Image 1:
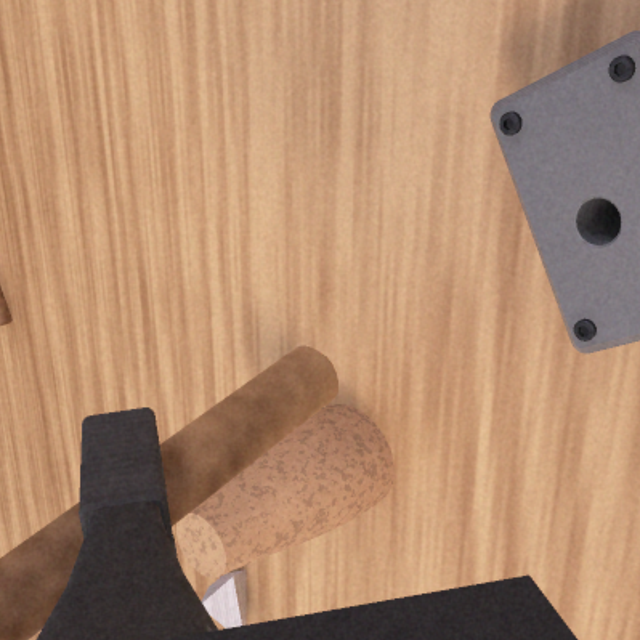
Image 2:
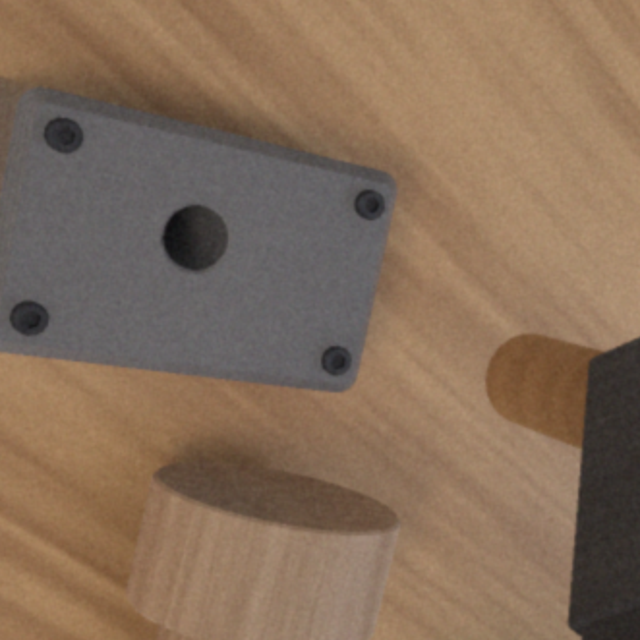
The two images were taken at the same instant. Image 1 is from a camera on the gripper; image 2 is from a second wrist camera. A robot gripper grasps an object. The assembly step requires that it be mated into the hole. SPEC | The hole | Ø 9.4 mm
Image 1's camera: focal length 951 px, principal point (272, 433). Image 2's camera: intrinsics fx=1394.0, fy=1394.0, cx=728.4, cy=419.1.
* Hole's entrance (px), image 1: (597, 222)
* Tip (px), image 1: (318, 370)
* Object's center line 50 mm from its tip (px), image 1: (32, 584)
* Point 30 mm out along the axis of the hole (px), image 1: (520, 259)
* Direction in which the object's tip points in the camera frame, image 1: [0.65, -0.50, 0.57]
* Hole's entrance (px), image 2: (197, 238)
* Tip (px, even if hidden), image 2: (523, 377)
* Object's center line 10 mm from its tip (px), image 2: (571, 393)
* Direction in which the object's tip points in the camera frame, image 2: [-0.55, -0.17, 0.82]
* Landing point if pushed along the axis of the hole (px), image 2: (184, 238)
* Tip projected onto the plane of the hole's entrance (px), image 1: (601, 230)
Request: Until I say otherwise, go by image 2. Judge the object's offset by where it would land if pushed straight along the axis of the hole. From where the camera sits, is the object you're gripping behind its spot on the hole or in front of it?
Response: In front
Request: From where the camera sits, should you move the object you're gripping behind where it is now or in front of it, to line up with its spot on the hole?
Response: Behind
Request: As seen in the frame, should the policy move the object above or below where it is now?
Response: Above
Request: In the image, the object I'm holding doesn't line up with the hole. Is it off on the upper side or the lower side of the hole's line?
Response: lower
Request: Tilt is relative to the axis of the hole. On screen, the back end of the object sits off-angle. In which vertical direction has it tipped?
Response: Up
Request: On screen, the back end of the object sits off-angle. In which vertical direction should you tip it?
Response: Down
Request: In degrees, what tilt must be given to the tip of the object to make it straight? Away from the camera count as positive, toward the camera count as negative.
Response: -9.2°
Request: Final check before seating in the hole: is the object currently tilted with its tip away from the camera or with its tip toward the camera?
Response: It is tilted with its tip 9.2° away from the camera.
